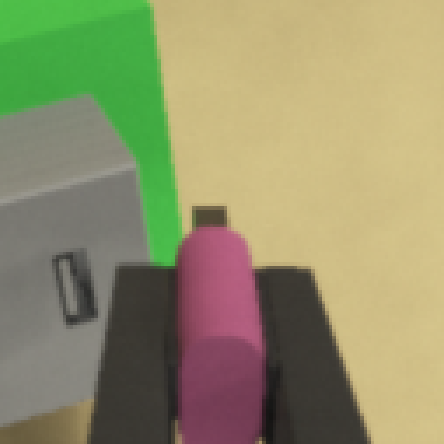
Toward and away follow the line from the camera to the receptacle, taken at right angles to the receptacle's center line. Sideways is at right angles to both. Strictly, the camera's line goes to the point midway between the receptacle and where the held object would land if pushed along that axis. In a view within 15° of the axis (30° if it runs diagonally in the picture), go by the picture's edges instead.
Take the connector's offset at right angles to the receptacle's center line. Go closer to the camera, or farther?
Farther.
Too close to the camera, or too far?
Too close.
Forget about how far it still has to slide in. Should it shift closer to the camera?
No
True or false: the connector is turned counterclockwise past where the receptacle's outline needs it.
False
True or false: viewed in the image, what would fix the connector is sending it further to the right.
False
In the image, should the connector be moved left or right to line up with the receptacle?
Left
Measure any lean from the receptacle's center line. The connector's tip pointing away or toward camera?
away
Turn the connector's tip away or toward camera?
toward
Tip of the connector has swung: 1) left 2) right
2
